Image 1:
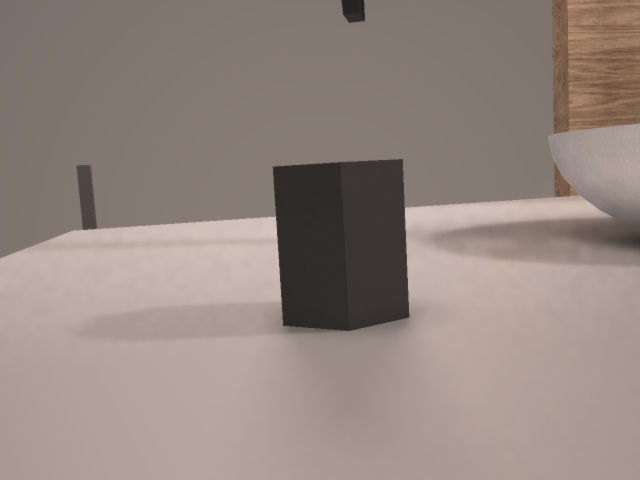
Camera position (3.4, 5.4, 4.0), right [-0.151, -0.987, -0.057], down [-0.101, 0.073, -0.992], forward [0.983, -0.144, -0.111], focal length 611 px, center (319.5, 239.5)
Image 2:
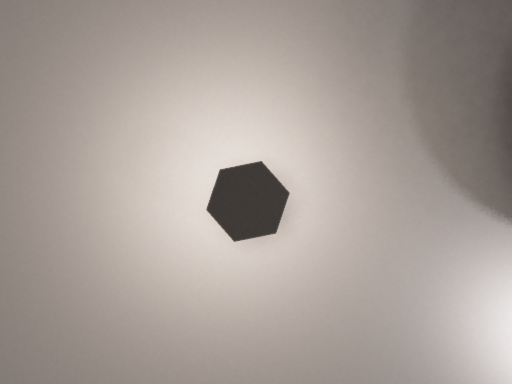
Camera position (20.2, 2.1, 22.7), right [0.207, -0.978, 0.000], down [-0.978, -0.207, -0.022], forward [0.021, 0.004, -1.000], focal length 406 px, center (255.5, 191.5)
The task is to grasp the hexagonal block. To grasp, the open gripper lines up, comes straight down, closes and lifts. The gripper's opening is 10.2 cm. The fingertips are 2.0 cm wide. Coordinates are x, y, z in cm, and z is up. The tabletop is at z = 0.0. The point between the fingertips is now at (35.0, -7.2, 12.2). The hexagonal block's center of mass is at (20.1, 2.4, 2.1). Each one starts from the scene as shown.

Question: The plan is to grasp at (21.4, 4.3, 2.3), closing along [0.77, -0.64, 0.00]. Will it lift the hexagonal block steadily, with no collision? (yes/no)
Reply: no

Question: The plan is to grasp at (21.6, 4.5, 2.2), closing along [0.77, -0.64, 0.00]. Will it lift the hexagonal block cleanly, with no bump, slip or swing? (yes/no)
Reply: no

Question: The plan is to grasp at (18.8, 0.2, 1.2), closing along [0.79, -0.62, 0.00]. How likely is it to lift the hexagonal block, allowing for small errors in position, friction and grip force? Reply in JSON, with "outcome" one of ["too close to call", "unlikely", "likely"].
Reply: {"outcome": "unlikely"}

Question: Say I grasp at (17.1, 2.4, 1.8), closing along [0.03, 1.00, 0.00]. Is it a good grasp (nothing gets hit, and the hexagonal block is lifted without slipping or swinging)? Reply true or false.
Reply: false

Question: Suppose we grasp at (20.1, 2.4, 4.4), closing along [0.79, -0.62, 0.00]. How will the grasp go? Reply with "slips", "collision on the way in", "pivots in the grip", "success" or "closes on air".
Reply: closes on air

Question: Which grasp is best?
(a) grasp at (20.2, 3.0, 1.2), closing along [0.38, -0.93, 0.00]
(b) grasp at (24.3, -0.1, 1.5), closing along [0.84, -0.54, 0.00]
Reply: (a)

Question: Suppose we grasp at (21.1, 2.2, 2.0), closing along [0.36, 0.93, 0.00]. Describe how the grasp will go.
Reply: It's held firmly, and lifts cleanly.

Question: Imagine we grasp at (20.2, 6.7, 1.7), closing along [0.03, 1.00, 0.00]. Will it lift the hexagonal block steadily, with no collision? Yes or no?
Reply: No
